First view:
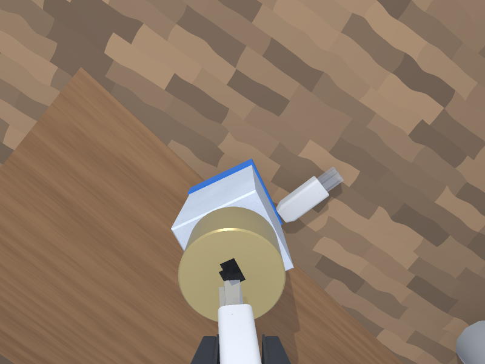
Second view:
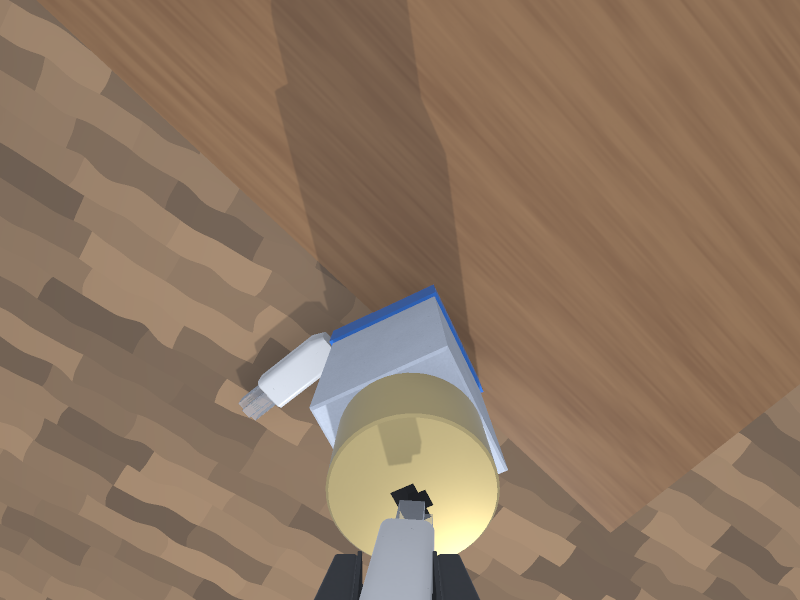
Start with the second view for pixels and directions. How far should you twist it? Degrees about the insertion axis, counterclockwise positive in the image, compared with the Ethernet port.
+26
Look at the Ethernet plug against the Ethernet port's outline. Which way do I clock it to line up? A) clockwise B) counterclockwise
B
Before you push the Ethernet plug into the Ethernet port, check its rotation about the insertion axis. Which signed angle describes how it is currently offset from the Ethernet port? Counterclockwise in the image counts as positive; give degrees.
-26°
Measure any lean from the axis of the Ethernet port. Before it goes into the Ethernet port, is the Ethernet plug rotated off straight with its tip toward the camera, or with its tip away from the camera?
It's rotated with its tip away from the camera.
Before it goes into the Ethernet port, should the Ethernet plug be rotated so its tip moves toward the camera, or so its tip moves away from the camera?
It should be rotated so its tip moves toward the camera.
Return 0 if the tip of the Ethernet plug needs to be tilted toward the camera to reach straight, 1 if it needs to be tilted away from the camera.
0
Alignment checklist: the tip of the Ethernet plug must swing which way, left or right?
left
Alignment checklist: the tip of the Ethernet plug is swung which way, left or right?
right
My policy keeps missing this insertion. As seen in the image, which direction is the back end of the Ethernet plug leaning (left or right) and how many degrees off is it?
Left, 6 degrees
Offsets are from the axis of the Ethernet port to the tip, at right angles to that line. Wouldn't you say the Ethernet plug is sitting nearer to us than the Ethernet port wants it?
Yes
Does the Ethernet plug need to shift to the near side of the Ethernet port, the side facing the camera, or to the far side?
far
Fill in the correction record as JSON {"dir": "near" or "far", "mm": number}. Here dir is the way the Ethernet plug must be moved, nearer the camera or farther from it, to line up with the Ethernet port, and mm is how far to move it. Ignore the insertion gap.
{"dir": "far", "mm": 3}
